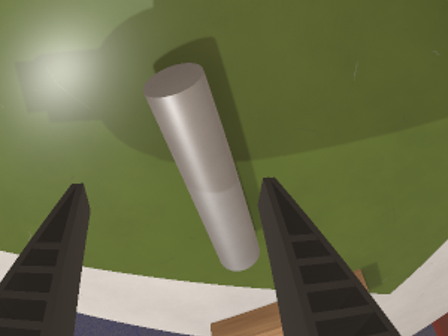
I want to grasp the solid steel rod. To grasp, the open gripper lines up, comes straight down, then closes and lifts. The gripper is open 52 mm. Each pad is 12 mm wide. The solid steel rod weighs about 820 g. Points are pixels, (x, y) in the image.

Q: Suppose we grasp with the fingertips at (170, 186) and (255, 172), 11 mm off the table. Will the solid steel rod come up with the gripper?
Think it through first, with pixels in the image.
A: Way in: clear.
The fingers overlap it by 19 mm from their tips.
Width at the pads: 31 mm
Once gripped, the pads press on it about 10° from head-on.
Weight: about 820 g
Center of mass: (214, 185), 1 mm horizontally from the middle of where it's gripped
The pads can hold that.
Answer: Yes
